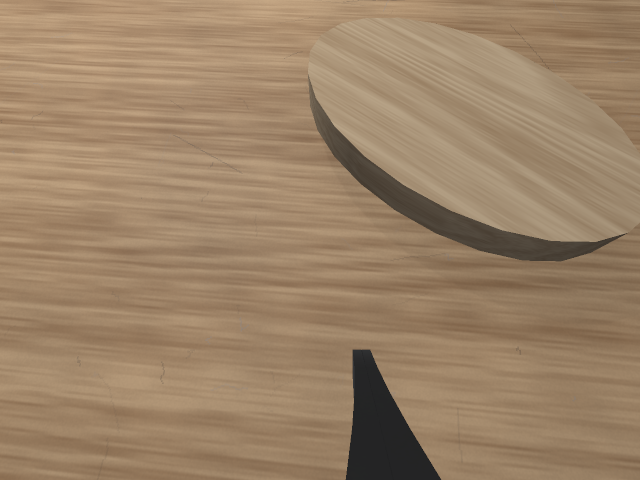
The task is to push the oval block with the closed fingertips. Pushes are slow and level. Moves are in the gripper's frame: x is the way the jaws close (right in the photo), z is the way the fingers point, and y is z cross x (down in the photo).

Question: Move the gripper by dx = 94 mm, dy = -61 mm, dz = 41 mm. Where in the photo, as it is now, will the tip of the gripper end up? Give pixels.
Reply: (587, 165)

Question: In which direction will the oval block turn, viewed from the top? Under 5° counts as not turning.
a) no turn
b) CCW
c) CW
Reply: b

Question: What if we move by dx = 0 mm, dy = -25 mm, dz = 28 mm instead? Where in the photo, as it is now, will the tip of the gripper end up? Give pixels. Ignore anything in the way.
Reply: (354, 264)
